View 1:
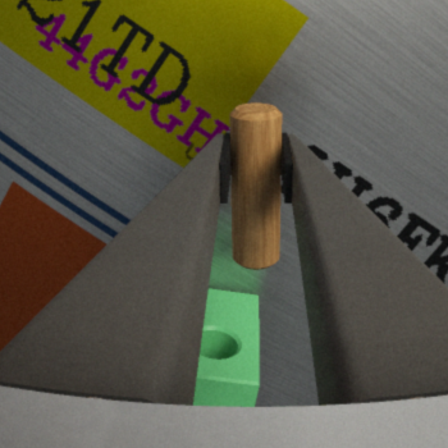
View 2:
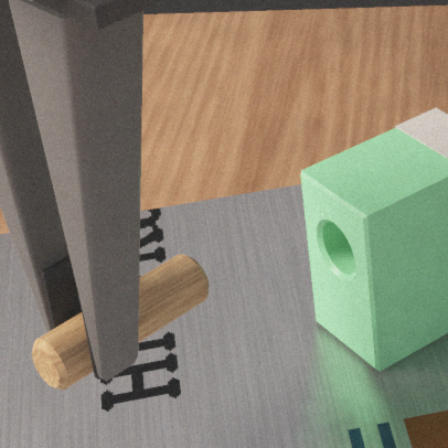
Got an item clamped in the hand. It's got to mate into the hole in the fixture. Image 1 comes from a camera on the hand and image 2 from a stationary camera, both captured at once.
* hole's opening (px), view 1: (215, 341)
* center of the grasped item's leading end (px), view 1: (255, 260)
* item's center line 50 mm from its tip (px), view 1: (255, 119)
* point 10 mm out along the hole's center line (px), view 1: (218, 322)
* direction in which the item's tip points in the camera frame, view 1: [0.00, 0.97, 0.24]
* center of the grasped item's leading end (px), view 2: (195, 275)
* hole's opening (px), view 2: (335, 250)
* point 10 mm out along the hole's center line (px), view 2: (310, 263)
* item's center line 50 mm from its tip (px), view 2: (56, 360)
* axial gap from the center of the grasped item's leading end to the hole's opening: 45.1 mm
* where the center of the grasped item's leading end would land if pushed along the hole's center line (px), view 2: (317, 216)
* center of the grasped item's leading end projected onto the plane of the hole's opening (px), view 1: (237, 358)
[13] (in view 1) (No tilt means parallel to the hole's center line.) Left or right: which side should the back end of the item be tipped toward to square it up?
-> Right
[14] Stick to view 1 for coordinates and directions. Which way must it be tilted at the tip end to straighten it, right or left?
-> left
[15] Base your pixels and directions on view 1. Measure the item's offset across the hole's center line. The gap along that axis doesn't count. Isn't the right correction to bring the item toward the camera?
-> No
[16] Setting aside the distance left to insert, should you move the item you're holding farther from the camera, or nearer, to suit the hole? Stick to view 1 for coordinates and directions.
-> Farther
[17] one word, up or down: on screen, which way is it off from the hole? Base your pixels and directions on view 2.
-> up
